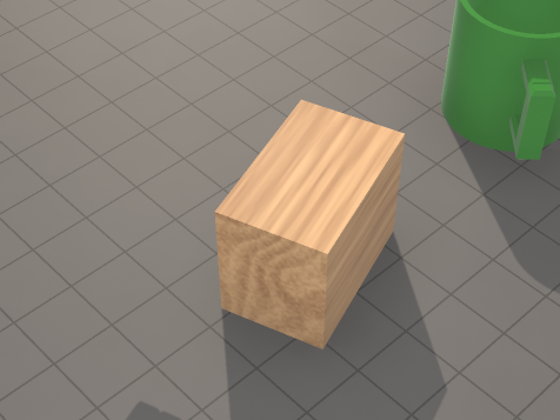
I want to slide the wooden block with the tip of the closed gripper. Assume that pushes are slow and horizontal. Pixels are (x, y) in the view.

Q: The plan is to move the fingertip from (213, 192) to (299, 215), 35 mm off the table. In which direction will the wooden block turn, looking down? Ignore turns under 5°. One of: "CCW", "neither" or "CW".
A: neither
